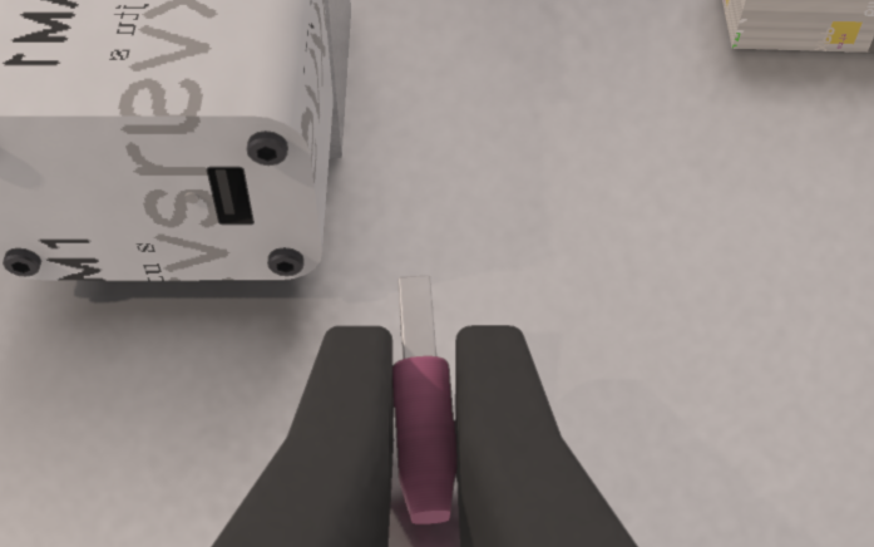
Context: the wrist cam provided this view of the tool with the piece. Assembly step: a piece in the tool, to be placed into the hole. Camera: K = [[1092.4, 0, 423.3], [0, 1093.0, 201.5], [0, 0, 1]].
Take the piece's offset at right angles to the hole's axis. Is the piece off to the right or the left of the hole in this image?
The right
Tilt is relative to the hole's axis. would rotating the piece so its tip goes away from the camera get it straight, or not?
yes
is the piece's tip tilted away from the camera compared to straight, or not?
no
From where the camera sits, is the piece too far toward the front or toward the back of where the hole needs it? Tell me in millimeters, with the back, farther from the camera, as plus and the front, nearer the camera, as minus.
+7.7 mm
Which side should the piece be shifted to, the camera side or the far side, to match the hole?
The camera side, 7.7 mm.
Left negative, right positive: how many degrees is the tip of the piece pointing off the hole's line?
-5.8°
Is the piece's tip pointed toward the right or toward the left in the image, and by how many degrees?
Toward the left, 5.8°
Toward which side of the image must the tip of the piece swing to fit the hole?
Right
